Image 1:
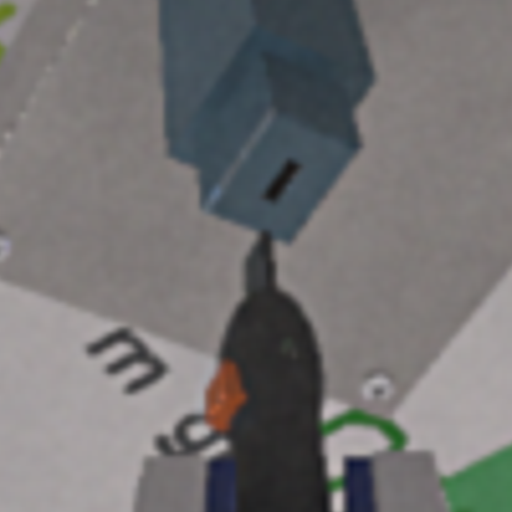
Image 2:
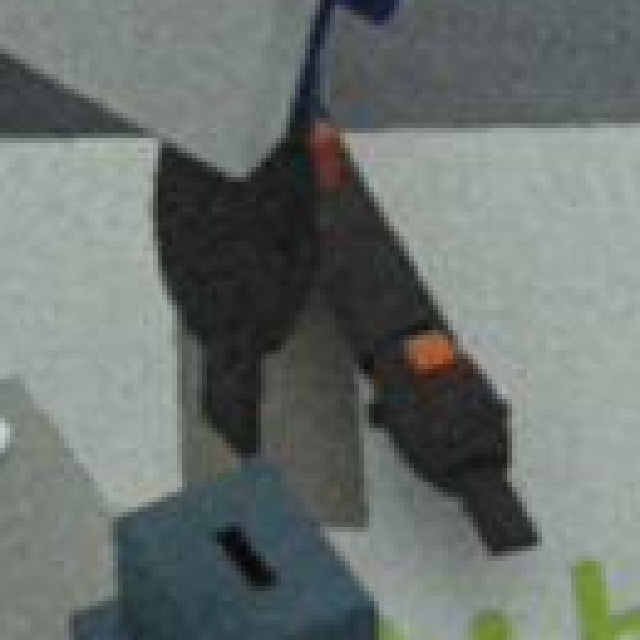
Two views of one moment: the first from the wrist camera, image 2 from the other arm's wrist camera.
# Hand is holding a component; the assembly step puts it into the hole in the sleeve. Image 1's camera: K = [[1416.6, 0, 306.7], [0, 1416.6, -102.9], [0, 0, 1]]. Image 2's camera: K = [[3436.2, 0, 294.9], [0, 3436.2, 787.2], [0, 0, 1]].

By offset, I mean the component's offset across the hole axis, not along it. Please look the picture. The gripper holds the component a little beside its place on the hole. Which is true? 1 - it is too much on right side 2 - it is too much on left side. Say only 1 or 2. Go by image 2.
2

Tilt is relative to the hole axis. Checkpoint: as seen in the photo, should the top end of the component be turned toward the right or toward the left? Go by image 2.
left

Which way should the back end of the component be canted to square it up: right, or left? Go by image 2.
It should be canted left.

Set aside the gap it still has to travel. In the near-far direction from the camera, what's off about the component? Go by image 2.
It's too far from the camera.

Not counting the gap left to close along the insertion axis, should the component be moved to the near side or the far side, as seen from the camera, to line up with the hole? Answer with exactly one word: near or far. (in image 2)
near
